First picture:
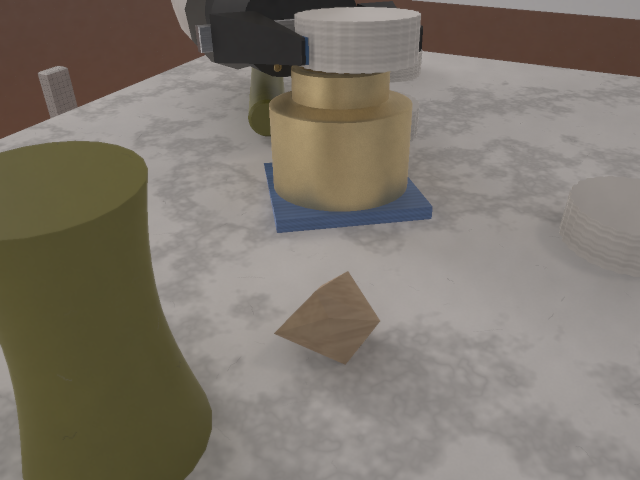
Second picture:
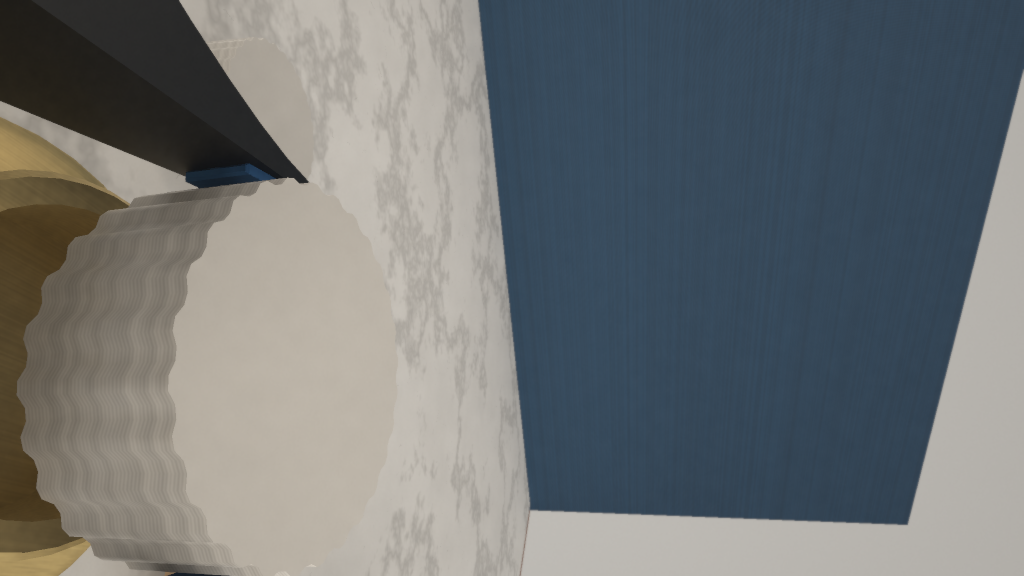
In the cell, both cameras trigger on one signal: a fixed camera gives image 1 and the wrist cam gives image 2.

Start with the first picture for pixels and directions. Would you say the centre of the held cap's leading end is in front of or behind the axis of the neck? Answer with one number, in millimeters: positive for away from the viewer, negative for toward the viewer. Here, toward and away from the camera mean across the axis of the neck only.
-16
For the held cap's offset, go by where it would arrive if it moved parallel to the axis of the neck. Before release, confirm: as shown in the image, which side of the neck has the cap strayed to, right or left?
Right
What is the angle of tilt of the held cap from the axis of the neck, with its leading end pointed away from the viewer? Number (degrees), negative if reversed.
0.0
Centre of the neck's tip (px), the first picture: [340, 65]
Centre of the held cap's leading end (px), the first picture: [356, 60]
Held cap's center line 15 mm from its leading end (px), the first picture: [357, 27]
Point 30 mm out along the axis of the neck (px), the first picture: [340, 0]
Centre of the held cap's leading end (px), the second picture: [201, 373]
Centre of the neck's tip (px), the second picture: [74, 357]
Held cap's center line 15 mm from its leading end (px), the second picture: [283, 370]
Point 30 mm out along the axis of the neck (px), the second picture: [268, 349]
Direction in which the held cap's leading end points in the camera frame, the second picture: [-0.97, 0.06, 0.24]
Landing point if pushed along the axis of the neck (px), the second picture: [175, 374]
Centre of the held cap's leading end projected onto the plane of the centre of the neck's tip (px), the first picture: [356, 71]
